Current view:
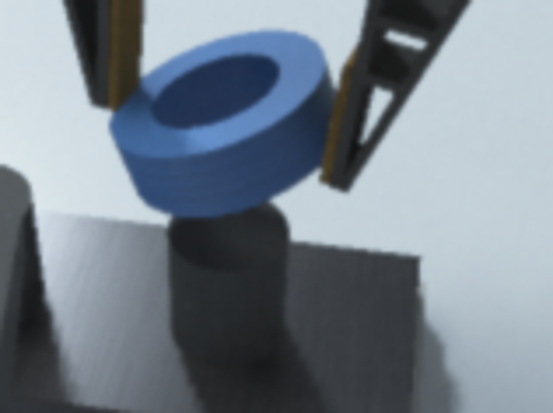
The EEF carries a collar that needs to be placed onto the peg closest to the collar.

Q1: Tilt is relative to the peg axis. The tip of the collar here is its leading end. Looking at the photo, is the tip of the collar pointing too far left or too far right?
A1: It's pointing too far right.
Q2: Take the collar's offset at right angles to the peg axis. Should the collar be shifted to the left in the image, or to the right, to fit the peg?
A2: It should be shifted to the left.
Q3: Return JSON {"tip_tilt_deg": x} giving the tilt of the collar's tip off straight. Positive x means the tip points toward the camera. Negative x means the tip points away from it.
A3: {"tip_tilt_deg": 6.5}
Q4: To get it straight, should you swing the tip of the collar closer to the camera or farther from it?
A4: farther
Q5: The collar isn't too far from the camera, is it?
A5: Yes, it is.
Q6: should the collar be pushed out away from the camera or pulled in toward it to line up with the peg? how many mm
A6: pulled in toward the camera, 3.4 mm
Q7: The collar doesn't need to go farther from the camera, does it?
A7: No, it doesn't.
